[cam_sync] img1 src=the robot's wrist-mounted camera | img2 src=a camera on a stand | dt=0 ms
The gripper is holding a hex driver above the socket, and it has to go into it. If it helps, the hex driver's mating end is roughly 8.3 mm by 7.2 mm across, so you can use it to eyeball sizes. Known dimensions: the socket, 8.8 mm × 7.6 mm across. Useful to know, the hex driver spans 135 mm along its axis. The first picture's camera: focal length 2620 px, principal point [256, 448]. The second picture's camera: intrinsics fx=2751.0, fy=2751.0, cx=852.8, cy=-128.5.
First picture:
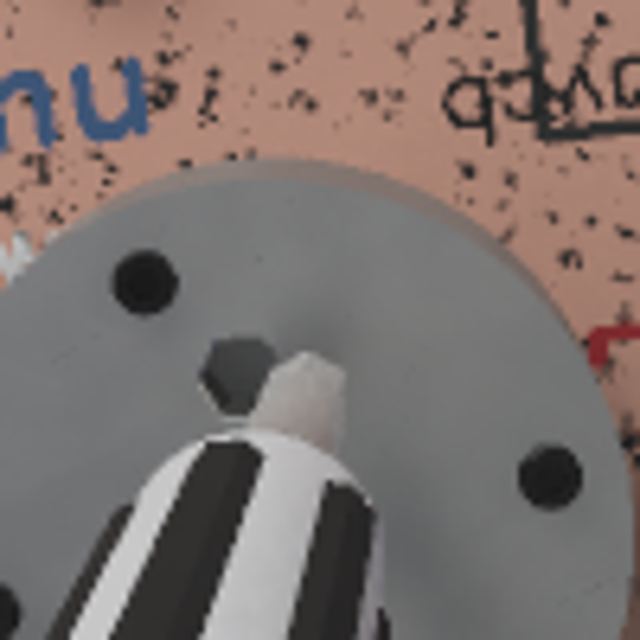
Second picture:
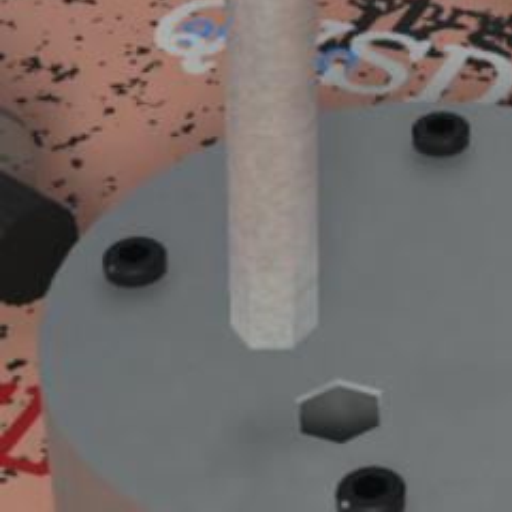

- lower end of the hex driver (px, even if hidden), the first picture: [308, 391]
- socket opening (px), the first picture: [242, 378]
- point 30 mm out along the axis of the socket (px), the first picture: [223, 439]
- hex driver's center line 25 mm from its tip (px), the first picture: [288, 451]
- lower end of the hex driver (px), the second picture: [274, 328]
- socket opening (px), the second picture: [339, 410]
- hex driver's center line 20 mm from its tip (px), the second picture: [272, 159]
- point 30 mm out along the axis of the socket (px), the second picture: [325, 160]
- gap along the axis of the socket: 8.0 mm
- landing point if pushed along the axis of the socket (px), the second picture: [278, 392]
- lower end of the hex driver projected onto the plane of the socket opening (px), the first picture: [310, 376]

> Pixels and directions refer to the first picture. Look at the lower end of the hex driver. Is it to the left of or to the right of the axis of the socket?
right

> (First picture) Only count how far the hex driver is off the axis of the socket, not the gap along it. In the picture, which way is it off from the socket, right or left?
right

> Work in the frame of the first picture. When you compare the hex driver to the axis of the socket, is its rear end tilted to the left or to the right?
left

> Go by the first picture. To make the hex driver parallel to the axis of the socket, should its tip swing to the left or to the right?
left

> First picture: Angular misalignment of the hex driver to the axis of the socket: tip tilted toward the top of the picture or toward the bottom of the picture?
up

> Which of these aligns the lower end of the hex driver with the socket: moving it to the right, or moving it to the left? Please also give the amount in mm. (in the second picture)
right, 5.7 mm

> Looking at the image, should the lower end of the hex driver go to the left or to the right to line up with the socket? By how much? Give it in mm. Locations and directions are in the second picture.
right, 5.7 mm

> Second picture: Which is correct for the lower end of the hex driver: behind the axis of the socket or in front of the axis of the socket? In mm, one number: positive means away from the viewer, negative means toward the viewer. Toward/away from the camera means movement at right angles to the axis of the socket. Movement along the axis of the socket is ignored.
3.7

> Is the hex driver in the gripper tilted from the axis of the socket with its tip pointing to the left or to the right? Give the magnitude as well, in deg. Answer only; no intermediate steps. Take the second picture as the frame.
left, 3°

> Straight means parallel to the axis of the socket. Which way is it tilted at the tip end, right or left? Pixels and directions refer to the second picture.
left
